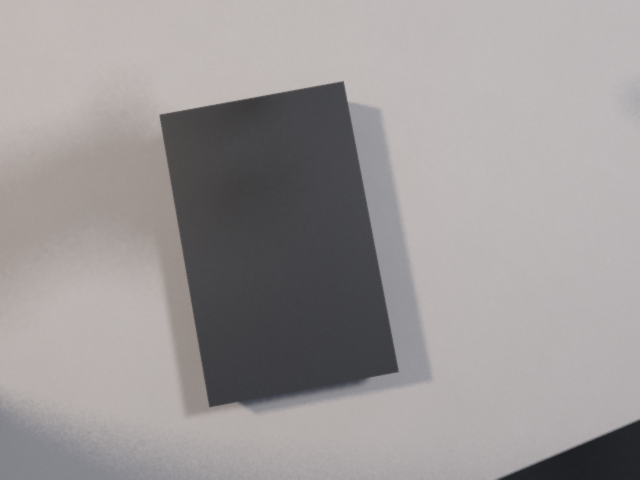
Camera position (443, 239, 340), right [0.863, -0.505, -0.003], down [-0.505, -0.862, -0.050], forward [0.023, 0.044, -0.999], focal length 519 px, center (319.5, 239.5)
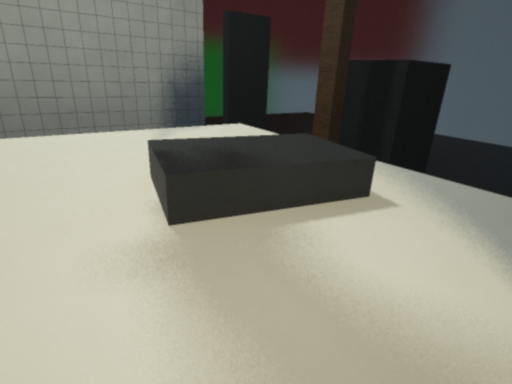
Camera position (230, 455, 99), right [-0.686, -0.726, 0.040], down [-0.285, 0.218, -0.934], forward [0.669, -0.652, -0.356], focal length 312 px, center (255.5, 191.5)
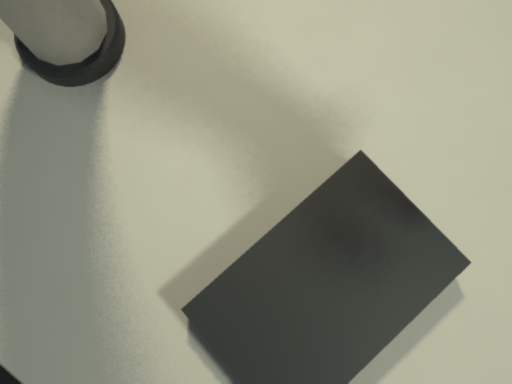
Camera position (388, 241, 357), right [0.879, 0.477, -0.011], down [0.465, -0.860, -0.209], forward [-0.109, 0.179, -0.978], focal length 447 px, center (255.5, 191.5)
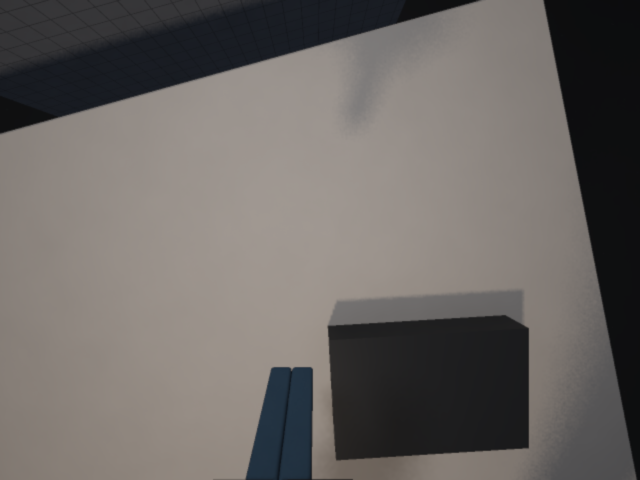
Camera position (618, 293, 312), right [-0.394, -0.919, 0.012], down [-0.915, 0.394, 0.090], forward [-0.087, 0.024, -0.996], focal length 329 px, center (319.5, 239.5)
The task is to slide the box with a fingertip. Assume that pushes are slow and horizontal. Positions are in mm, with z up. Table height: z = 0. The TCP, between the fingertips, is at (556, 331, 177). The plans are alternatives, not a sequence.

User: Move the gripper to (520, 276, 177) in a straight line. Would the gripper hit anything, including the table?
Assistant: No

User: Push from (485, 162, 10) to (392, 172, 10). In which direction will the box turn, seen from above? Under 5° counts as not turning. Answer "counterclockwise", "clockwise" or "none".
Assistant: clockwise

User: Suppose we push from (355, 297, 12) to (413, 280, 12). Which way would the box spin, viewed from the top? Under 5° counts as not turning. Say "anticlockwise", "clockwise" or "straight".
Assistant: clockwise

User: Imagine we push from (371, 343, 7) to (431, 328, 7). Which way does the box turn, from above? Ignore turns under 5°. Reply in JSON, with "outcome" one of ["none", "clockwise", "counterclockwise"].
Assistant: {"outcome": "clockwise"}

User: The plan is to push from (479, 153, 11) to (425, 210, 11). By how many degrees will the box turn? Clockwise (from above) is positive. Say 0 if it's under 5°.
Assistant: 20

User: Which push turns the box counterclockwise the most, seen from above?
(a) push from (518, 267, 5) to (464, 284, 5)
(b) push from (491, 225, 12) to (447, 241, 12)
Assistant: (a)
